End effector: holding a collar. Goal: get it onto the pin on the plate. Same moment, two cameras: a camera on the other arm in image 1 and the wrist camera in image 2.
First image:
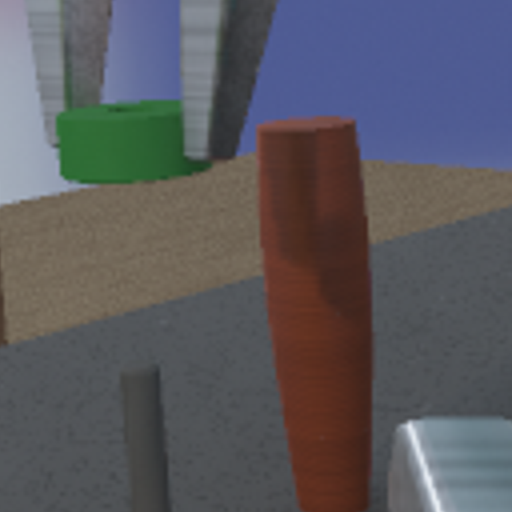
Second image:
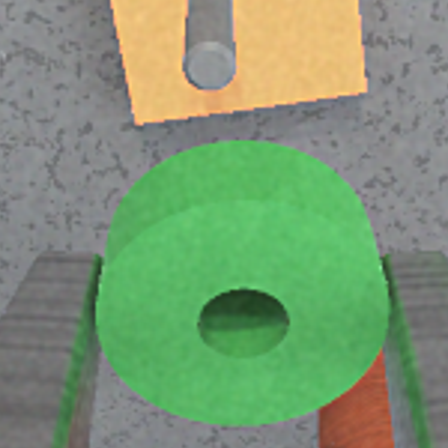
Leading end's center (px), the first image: (136, 171)
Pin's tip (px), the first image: (139, 364)
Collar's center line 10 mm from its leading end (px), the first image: (132, 115)
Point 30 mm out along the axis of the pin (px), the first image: (125, 196)
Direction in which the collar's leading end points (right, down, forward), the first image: [0.08, 0.99, 0.06]
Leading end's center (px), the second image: (240, 256)
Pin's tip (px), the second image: (209, 69)
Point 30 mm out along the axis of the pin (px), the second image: (209, 186)
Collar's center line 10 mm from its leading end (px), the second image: (243, 316)
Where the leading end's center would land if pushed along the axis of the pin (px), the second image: (232, 113)
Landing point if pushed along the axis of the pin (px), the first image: (151, 353)
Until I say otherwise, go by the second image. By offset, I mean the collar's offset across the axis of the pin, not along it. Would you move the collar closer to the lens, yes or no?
Yes
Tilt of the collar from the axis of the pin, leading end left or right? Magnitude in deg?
0°
